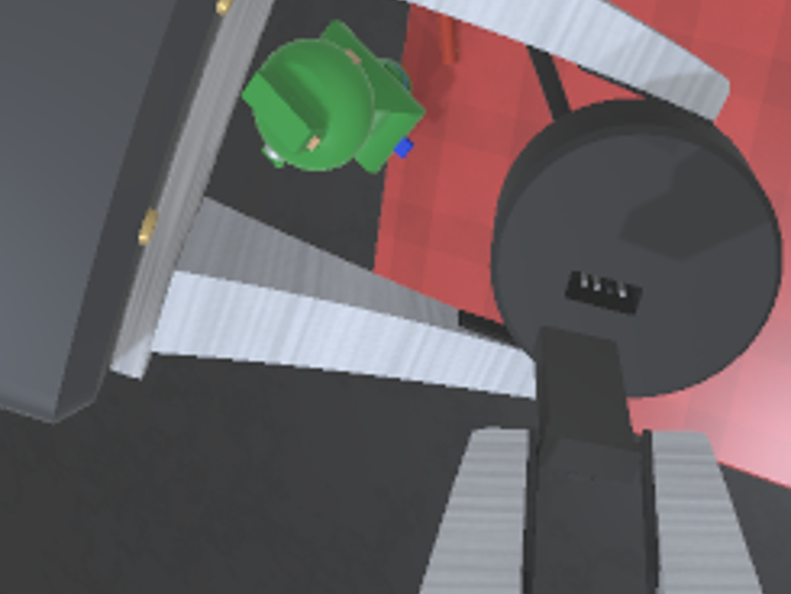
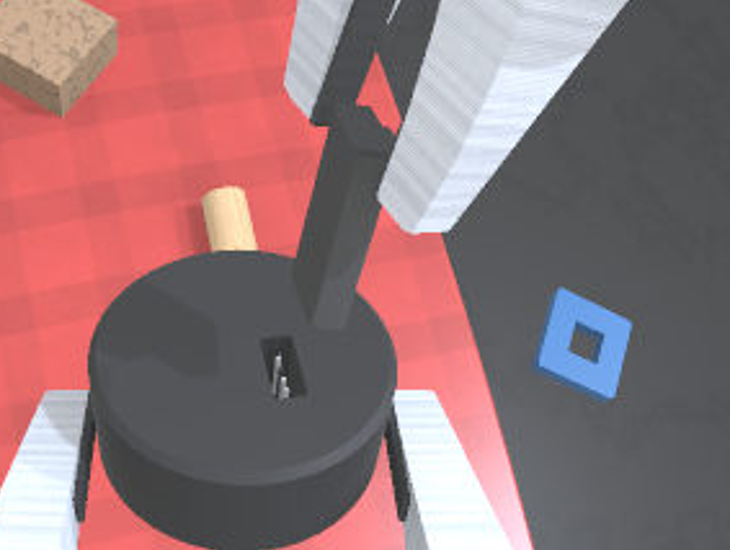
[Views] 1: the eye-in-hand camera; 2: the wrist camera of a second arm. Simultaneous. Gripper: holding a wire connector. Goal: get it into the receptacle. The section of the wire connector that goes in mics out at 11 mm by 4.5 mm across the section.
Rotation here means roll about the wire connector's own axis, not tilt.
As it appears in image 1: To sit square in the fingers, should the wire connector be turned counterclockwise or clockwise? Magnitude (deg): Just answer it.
17° counterclockwise

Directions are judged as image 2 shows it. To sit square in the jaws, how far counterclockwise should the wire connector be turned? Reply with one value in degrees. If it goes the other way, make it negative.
17

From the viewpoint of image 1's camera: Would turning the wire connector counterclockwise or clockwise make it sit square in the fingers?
counterclockwise
